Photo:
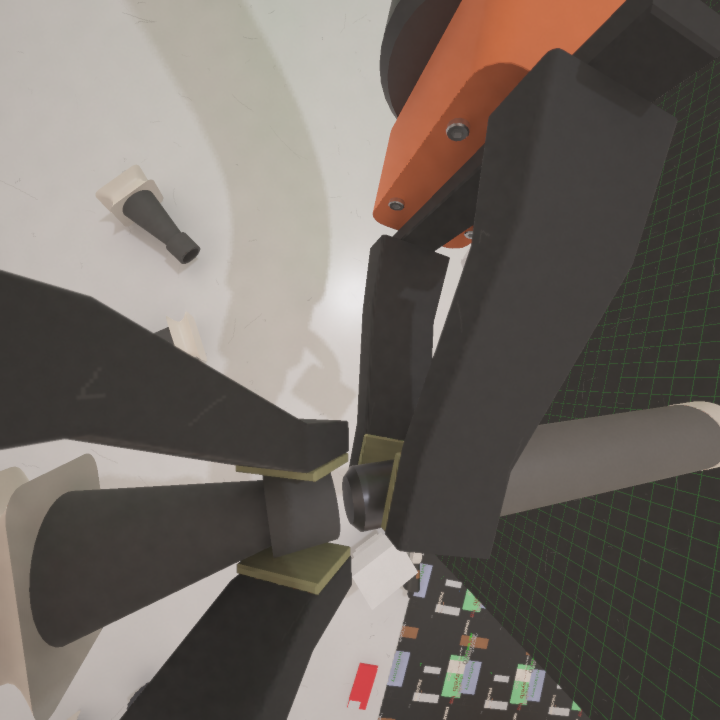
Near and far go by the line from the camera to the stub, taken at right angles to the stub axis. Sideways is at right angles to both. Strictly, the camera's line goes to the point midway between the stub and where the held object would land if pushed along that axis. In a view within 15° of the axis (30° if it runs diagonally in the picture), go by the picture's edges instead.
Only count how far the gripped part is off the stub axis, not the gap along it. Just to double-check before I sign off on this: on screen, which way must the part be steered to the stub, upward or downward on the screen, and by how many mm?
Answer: Downward, 1.6 mm
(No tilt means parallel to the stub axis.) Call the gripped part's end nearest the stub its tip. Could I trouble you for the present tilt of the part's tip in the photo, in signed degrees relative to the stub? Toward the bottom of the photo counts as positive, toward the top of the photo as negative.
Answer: -4°
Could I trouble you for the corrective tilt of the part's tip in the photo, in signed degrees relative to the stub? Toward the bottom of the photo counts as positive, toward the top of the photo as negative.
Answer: +4°
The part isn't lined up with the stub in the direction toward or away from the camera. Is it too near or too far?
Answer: Too far
